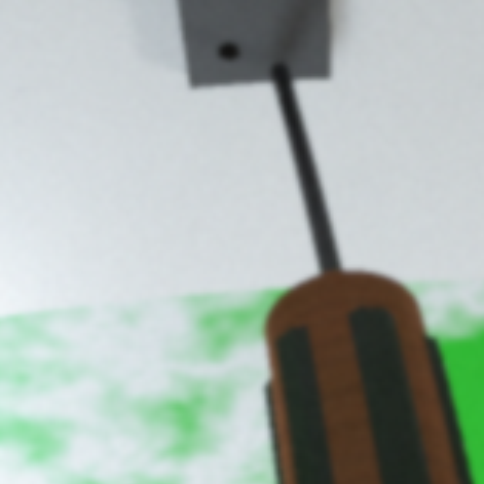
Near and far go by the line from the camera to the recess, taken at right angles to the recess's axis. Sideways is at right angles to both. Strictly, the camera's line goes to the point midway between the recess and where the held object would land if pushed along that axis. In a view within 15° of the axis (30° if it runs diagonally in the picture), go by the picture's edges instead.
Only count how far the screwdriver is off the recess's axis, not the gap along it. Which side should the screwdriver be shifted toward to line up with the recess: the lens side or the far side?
the lens side
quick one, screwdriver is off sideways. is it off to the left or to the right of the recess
to the right
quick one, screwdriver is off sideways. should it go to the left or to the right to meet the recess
to the left
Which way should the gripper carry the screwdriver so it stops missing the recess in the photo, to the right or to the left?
It should carry it to the left.
